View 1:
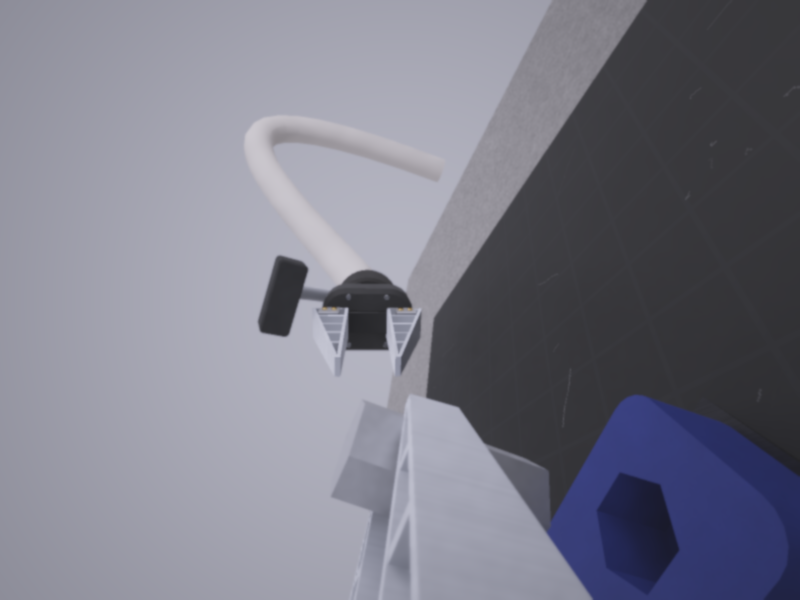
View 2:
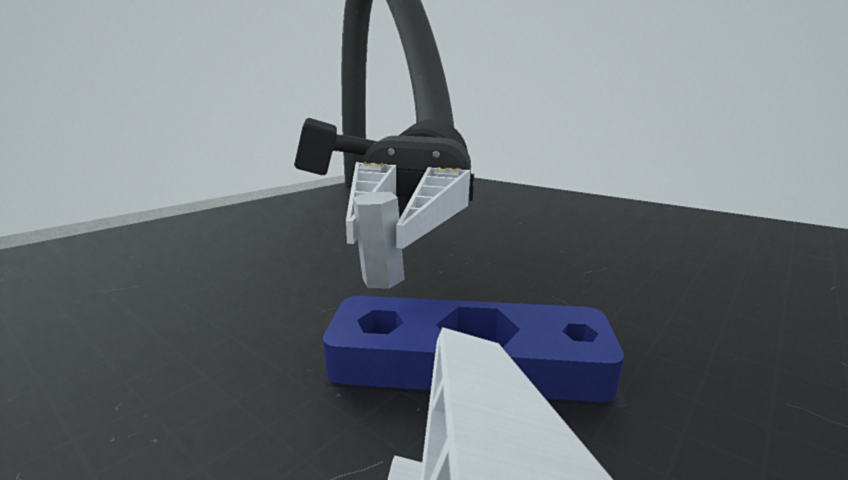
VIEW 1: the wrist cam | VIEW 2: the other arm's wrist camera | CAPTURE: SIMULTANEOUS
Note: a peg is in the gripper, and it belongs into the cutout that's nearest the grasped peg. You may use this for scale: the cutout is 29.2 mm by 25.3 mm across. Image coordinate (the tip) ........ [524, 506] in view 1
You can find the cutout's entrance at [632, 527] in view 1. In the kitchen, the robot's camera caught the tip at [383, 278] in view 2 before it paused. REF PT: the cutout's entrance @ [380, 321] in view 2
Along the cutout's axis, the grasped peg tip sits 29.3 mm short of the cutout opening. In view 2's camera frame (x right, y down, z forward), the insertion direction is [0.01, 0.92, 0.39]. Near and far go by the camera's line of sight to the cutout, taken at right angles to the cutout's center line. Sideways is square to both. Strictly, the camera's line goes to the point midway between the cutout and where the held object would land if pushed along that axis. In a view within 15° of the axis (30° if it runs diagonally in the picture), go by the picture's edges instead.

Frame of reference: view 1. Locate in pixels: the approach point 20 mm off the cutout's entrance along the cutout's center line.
[563, 506]
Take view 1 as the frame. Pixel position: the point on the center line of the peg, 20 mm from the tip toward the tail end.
[454, 481]
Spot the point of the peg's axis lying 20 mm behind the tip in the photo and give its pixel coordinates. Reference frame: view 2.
[380, 247]
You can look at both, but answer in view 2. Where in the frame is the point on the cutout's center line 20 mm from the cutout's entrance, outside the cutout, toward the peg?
[378, 292]
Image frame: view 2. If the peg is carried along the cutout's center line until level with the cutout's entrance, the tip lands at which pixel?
[385, 321]
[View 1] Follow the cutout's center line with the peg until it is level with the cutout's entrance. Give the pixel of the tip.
[625, 537]
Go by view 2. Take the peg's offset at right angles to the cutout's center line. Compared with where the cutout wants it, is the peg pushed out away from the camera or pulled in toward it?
Pulled in
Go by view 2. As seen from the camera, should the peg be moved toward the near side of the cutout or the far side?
far
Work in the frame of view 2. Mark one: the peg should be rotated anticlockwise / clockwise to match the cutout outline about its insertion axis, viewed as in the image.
anticlockwise
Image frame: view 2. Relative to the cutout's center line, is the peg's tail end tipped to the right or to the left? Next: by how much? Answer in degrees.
2.6° left
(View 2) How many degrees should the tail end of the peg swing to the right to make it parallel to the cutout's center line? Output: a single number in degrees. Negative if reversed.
2.6
